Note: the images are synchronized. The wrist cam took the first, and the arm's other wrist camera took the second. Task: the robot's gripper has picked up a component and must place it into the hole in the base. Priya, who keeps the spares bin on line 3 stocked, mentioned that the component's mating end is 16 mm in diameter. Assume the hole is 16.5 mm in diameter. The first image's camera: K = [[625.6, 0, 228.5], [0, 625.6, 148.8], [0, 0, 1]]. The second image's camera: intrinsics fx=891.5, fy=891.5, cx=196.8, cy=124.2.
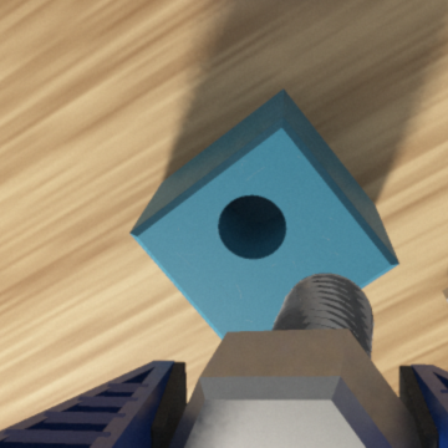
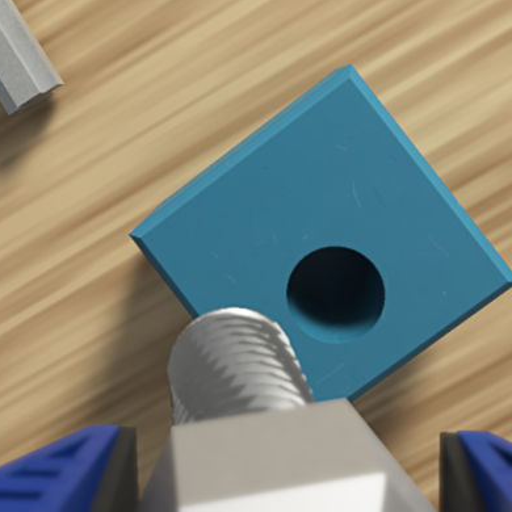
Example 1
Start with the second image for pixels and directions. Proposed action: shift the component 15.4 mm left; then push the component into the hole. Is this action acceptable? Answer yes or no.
No. That move goes the wrong way. Tilt the component's back end 9° left and 7° toward the top of the picture, pivoting on its leading end. Shift the component 15.4 mm right. Then guide it straight in.
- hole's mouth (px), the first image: (252,227)
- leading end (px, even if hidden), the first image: (328,314)
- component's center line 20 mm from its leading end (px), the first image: (314,367)
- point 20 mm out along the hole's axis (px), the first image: (247,262)
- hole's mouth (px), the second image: (335,294)
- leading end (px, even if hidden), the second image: (230,365)
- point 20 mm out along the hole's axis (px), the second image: (344,326)
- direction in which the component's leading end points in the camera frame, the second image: [-0.07, -0.16, 0.98]
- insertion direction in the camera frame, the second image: [0.09, -0.04, 0.99]
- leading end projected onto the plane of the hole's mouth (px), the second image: (243,291)
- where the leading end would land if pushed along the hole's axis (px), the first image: (316,229)
